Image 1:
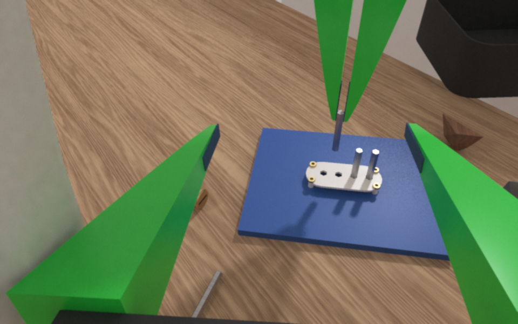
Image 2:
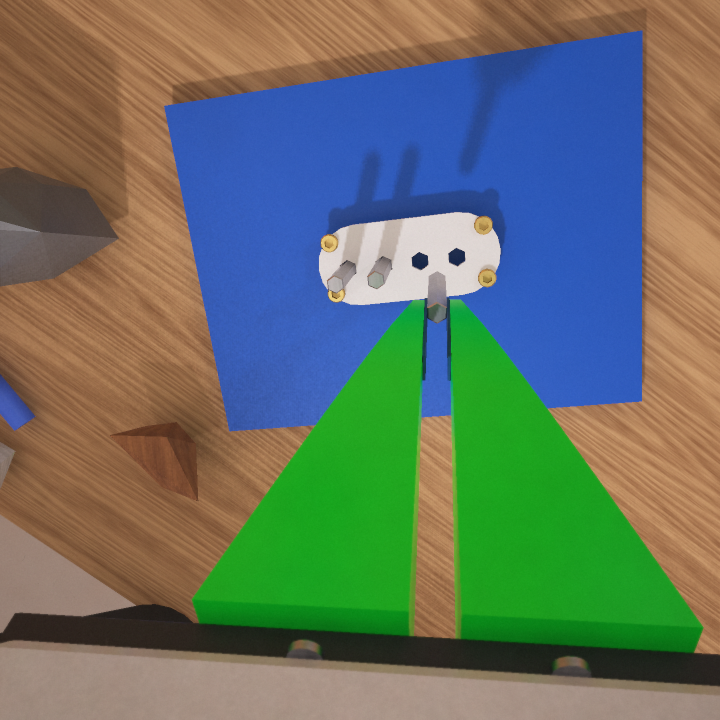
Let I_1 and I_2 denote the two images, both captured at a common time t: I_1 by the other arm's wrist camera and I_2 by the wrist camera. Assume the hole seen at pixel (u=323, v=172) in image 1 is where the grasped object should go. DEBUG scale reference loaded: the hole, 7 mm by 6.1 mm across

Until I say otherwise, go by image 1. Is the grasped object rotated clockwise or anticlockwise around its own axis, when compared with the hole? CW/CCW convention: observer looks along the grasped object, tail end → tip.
clockwise
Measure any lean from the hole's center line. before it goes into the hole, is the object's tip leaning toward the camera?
yes
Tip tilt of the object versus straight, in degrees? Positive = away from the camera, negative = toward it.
-3°
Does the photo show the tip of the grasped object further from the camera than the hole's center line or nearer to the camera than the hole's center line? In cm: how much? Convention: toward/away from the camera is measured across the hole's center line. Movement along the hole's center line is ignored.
0.33 cm further
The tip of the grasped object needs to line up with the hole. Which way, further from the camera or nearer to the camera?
nearer
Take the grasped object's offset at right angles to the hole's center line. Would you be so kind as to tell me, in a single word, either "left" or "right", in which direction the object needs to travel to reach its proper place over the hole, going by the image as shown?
left
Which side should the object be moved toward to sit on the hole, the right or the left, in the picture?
left
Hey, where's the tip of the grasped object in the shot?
x=335, y=149
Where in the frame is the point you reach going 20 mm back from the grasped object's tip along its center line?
x=338, y=131
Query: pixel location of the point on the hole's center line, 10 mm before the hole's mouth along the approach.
x=324, y=165
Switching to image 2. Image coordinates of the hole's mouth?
x=456, y=257
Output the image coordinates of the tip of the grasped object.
x=437, y=280
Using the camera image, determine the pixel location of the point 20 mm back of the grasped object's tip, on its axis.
x=437, y=295
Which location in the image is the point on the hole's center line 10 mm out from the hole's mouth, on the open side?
x=457, y=261
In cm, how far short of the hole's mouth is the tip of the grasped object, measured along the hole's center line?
2.74 cm
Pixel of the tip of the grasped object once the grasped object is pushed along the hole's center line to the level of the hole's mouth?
x=437, y=267
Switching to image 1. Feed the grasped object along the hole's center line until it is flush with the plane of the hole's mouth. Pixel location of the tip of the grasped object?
x=331, y=171
